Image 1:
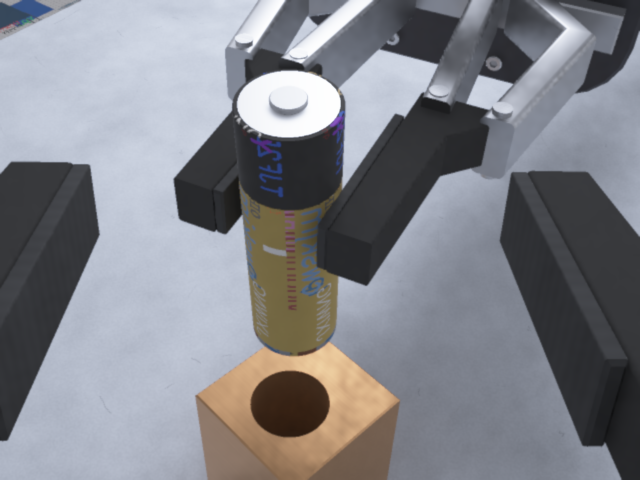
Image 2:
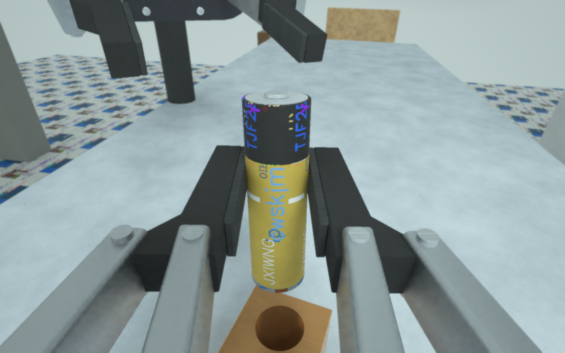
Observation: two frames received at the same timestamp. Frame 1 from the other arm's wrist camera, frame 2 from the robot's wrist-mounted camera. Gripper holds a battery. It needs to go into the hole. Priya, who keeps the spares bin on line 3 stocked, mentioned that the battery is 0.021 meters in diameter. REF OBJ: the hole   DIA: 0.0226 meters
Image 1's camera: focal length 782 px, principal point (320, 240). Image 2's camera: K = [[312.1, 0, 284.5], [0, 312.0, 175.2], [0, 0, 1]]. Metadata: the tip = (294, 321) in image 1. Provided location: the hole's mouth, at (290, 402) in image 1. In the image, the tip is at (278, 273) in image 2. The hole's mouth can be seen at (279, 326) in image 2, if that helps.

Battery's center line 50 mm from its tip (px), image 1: (290, 180)
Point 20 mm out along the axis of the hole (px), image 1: (290, 359)
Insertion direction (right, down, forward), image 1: [-0.02, 0.72, 0.70]
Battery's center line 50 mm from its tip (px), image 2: (277, 158)
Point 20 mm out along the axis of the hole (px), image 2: (280, 298)
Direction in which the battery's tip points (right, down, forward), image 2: [0.00, 0.90, 0.44]
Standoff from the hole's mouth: 36 mm
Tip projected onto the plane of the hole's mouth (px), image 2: (277, 327)
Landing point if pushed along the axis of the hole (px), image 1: (294, 403)

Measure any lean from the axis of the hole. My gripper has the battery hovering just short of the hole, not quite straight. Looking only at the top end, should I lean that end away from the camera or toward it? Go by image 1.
Away from the camera.

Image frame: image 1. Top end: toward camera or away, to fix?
away

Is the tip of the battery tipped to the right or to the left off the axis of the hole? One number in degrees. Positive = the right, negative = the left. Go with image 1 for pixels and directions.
+1

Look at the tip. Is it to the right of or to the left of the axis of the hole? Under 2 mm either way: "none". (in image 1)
none

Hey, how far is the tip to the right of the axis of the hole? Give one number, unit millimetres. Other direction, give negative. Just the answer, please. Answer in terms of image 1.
+1

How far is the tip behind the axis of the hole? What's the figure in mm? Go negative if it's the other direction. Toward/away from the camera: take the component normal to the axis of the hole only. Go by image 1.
0

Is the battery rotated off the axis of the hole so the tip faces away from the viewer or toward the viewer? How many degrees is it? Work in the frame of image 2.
Toward, 5°
